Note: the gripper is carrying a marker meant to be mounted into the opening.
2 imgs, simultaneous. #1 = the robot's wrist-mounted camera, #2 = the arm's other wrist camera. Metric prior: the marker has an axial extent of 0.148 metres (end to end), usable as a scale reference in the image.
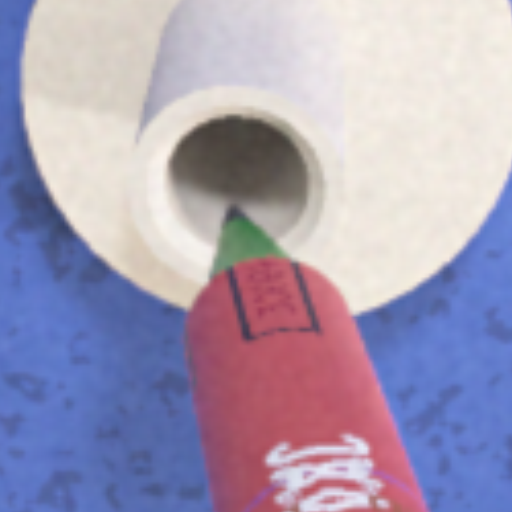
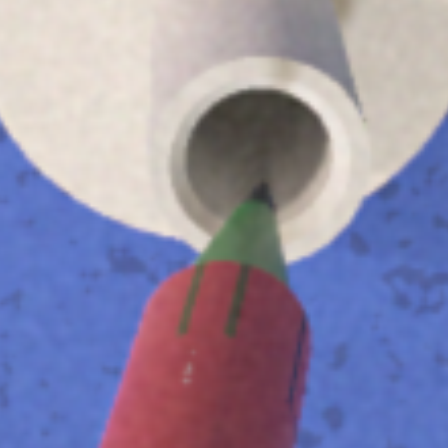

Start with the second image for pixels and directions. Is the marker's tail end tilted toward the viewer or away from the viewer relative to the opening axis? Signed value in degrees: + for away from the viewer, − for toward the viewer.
1

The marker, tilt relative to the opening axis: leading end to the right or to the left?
right

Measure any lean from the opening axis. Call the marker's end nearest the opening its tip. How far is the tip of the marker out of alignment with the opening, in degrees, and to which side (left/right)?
8 degrees, right
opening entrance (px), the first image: [236, 190]
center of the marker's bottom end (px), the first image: [233, 212]
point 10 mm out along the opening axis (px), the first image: [232, 222]
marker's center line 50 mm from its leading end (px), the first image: [282, 386]
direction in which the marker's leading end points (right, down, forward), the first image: [-0.17, -0.44, 0.88]
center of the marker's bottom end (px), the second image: [262, 188]
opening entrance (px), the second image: [259, 164]
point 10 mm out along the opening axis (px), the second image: [263, 195]
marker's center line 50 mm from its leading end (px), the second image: [211, 398]
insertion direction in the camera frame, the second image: [0.03, -0.50, 0.87]
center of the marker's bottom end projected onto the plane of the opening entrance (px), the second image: [260, 166]
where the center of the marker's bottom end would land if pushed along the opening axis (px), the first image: [235, 189]
